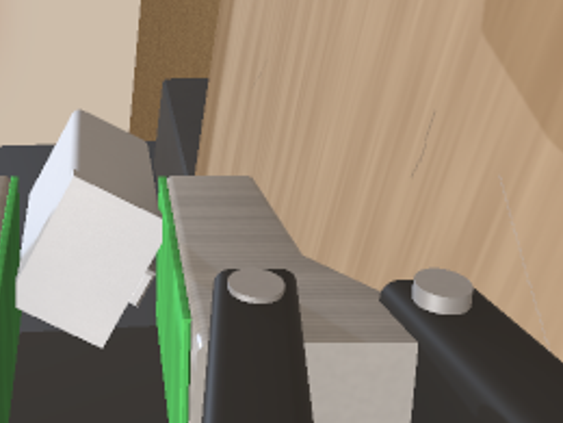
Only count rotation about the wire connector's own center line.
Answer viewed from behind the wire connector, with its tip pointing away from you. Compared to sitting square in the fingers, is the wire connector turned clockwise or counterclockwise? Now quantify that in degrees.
clockwise, 27°
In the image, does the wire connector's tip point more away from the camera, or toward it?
away
